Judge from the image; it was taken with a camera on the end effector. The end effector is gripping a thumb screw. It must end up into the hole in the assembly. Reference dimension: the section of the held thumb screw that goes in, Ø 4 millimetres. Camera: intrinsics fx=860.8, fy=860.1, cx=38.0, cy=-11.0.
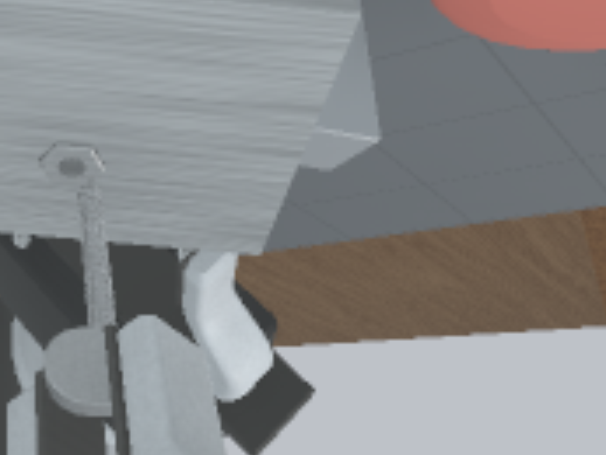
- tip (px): (89, 192)
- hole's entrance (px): (71, 167)
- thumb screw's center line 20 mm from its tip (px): (98, 287)
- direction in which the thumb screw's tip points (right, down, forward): [-0.02, -0.48, 0.88]
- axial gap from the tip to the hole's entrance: 0.5 mm
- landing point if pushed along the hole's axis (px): (89, 190)
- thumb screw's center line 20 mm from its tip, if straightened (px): (88, 302)
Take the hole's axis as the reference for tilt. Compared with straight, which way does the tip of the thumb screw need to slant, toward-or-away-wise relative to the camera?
Toward the camera
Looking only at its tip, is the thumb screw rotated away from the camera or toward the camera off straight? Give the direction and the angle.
Away from the camera, 10°
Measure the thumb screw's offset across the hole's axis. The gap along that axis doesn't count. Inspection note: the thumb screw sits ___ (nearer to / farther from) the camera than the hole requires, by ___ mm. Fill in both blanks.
Farther from, 5.7 mm
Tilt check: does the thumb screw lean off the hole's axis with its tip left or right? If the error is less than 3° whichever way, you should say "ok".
left
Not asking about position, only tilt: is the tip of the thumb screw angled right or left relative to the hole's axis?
left
